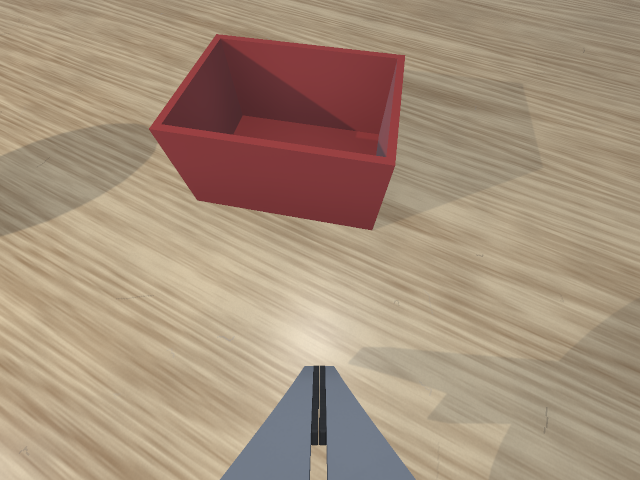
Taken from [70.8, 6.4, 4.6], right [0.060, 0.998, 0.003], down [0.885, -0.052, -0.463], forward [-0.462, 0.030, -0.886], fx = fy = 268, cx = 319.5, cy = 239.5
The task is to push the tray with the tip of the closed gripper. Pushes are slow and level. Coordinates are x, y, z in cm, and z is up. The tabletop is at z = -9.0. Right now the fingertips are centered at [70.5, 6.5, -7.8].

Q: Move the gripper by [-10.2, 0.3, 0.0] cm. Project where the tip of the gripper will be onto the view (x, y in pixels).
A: [314, 179]

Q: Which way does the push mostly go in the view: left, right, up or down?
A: up

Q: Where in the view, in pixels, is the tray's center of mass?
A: [295, 140]

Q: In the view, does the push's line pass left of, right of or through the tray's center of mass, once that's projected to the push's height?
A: Right of it

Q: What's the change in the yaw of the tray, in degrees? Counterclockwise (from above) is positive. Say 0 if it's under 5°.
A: 9

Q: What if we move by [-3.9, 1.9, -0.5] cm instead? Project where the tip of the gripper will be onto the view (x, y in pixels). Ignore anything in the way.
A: [351, 282]

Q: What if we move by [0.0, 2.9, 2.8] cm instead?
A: [406, 362]
